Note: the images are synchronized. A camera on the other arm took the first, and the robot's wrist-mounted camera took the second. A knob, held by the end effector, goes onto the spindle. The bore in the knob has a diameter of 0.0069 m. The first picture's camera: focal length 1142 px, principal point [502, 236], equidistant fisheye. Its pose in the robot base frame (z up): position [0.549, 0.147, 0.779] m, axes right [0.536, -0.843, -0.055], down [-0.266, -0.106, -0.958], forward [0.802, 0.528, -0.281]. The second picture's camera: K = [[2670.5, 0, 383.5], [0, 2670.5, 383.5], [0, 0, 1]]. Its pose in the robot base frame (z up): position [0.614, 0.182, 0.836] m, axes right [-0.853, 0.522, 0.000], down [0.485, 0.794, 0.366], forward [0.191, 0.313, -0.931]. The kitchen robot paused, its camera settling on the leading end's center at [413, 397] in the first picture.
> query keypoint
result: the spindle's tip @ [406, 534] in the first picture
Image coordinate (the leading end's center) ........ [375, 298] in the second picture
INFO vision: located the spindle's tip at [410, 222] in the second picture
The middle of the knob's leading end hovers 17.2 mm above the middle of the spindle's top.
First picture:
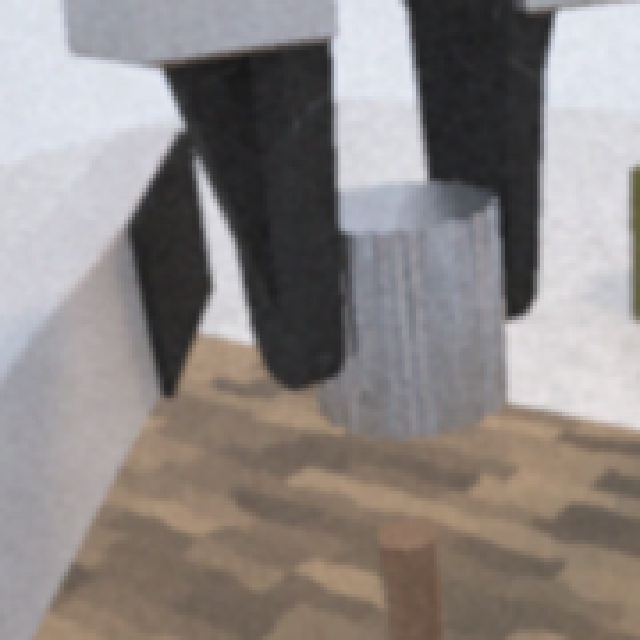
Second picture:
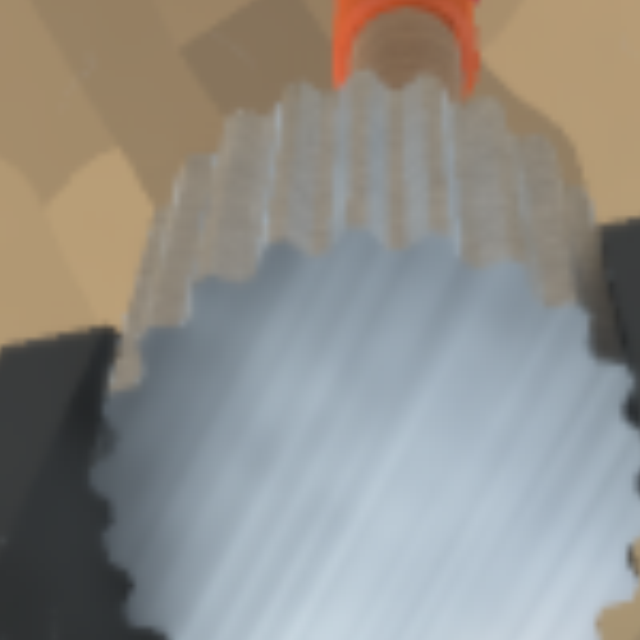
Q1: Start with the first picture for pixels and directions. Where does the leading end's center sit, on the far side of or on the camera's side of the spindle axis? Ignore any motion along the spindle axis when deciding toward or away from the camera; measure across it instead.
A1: Camera's side
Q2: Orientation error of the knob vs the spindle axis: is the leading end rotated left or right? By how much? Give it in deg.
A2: 0°
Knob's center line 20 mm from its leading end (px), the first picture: [397, 210]
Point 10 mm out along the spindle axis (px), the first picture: [397, 454]
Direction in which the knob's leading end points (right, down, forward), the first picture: [0.06, 0.96, 0.28]
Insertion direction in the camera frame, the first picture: [0.06, 0.96, 0.28]
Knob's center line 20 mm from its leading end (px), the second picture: [374, 491]
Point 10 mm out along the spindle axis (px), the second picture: [412, 292]
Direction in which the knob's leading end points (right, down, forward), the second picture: [0.00, -0.37, 0.93]
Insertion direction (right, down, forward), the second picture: [0.00, -0.37, 0.93]
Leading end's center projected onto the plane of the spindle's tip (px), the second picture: [376, 177]
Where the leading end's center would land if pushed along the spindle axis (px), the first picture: [427, 539]
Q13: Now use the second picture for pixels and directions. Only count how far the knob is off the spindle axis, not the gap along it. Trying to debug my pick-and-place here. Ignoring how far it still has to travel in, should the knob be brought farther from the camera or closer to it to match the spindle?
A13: Farther
